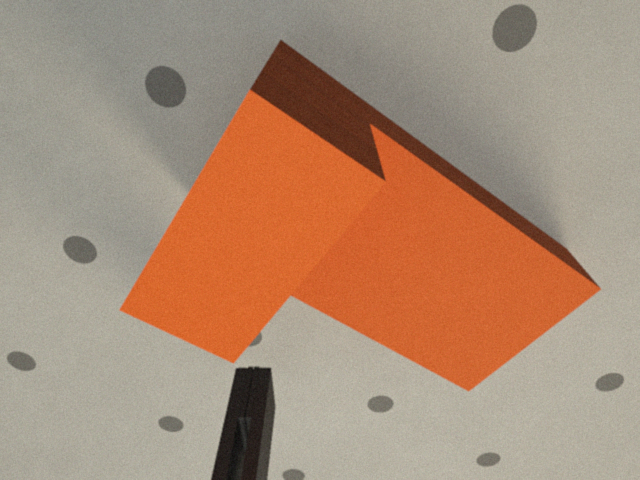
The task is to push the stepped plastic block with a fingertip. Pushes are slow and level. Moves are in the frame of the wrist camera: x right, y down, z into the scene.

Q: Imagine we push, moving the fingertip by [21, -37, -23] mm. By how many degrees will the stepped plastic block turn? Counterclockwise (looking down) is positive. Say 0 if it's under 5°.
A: 0

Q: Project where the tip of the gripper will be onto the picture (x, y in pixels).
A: [338, 246]

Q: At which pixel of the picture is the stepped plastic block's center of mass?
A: [359, 233]

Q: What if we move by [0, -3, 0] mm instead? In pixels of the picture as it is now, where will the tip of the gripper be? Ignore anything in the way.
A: [258, 373]

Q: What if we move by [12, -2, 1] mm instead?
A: [301, 375]
